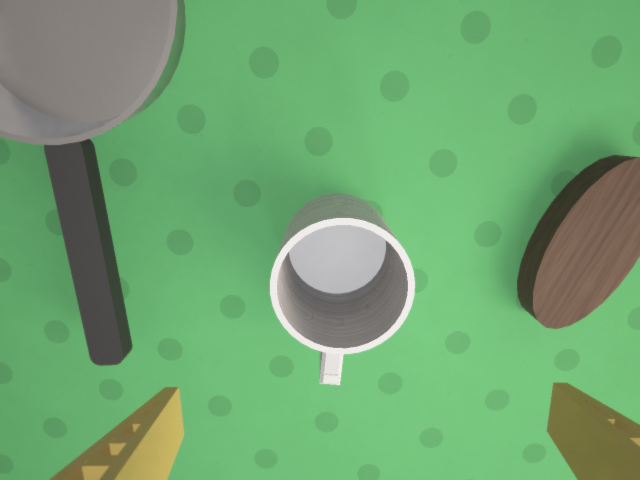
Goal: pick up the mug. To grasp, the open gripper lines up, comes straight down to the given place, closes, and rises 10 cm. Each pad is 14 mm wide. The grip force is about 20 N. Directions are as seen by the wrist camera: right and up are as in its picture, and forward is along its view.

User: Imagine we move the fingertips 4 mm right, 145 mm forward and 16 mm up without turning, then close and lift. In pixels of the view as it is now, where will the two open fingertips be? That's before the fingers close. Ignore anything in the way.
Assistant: (266, 287) and (425, 285)

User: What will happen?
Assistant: It's held firmly, and lifts cleanly.

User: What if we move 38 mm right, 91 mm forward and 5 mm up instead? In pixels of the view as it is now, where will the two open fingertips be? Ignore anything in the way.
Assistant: (324, 323) and (526, 321)

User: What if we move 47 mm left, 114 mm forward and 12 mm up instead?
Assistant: (161, 302) and (343, 300)

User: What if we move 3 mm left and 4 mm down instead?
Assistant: (168, 428) and (536, 424)

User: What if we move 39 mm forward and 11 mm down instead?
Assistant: (217, 397) and (489, 394)
